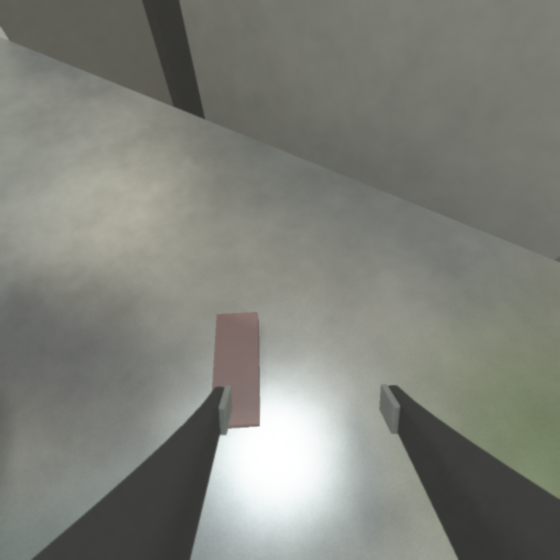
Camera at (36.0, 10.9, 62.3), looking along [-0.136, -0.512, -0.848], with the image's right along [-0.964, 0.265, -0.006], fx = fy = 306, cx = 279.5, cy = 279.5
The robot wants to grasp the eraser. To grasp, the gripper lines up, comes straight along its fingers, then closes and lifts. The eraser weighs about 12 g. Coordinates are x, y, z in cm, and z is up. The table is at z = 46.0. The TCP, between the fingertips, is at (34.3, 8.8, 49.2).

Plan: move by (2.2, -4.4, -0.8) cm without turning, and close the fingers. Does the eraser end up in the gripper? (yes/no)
no

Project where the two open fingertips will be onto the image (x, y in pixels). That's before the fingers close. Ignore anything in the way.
(174, 322) and (295, 321)

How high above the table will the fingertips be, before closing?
2.4 cm
